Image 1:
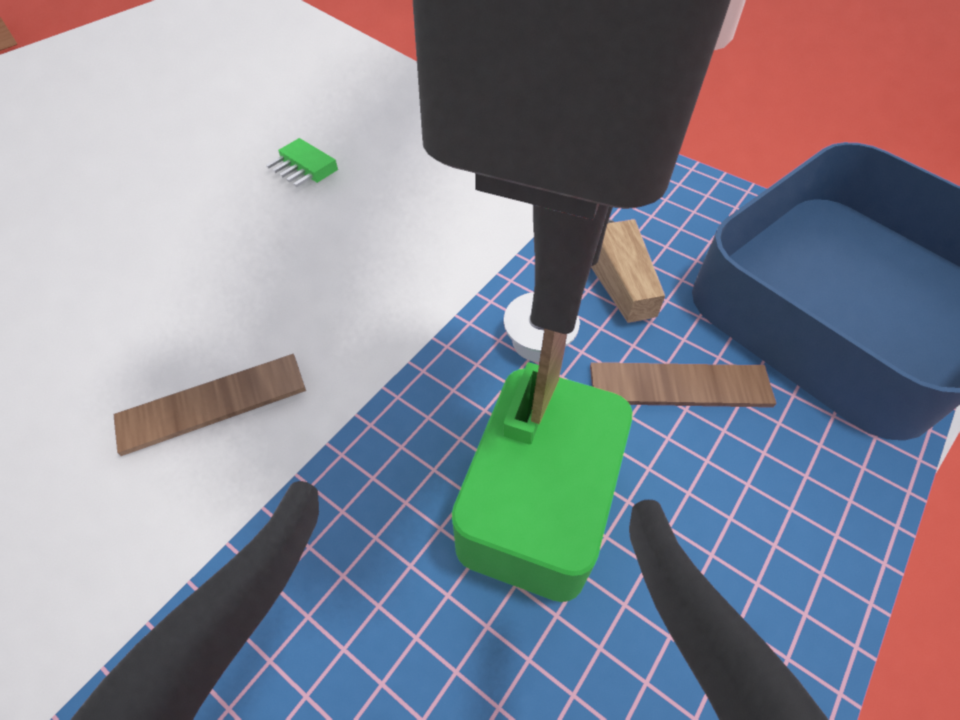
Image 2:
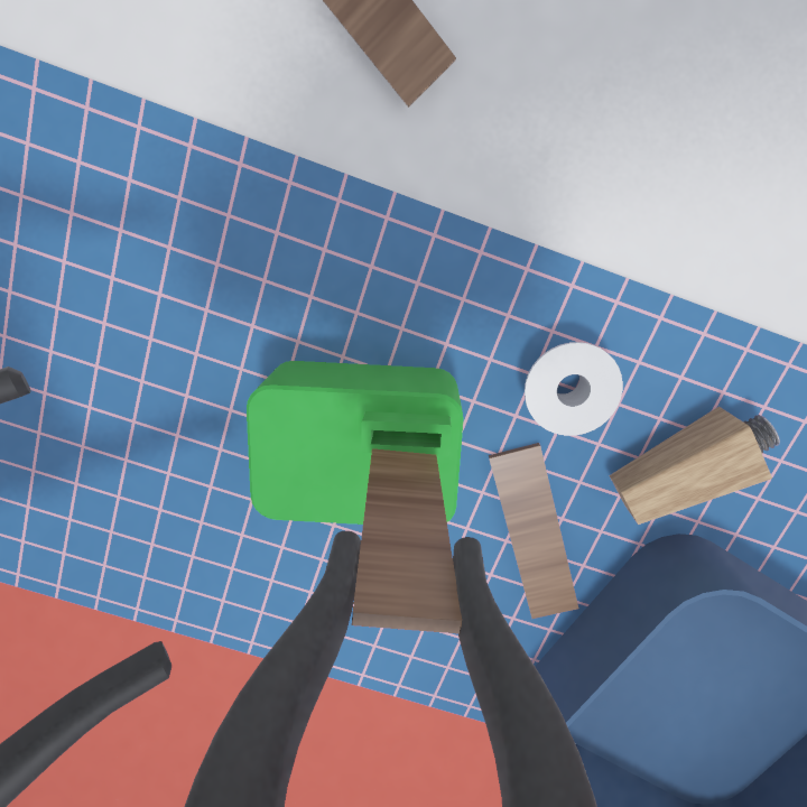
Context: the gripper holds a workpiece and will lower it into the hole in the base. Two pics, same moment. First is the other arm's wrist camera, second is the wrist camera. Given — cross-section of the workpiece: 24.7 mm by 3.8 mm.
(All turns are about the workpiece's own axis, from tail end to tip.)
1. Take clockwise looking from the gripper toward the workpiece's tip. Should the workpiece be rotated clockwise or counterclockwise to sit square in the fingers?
counterclockwise
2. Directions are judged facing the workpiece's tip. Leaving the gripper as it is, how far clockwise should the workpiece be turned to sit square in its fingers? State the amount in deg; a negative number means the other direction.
3.6
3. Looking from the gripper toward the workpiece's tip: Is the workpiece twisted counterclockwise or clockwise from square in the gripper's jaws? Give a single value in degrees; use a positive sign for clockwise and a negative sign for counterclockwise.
3.6
